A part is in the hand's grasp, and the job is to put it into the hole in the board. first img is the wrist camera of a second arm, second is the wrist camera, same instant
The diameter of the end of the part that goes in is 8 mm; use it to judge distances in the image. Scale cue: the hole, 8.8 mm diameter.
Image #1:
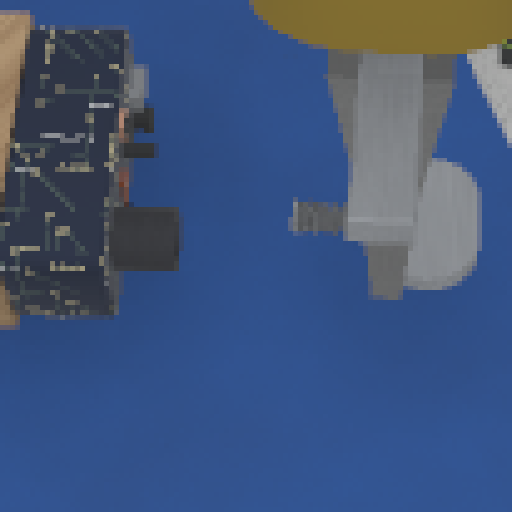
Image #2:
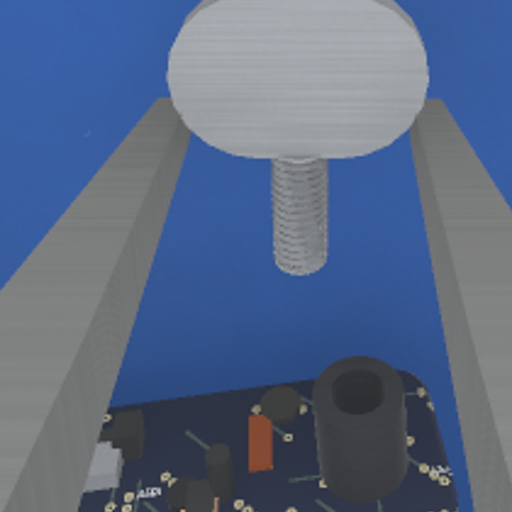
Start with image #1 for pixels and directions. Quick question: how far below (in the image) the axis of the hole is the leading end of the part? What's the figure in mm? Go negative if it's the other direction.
-6
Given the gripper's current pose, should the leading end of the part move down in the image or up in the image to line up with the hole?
down
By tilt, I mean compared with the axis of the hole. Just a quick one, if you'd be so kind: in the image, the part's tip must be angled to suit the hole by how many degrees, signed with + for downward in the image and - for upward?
+2°
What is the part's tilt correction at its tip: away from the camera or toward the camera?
The tip needs 5° toward the camera.
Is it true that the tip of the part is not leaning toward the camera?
Yes
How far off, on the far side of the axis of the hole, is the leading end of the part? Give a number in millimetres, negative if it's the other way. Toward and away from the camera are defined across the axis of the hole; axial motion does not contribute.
4
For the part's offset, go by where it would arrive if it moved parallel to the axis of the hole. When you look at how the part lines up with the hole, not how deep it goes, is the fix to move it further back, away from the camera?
No
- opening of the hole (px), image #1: (178, 239)
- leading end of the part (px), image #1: (293, 216)
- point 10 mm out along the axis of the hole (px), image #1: (223, 240)
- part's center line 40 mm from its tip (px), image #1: (472, 225)
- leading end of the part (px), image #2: (300, 257)
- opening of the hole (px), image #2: (358, 391)
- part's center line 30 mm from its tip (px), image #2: (299, 71)
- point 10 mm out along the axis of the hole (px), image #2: (354, 339)
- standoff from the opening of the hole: 26 mm
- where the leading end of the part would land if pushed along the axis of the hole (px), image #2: (314, 396)
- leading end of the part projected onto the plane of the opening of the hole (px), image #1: (179, 213)
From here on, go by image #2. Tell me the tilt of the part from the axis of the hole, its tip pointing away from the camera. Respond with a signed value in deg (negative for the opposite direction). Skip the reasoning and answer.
3
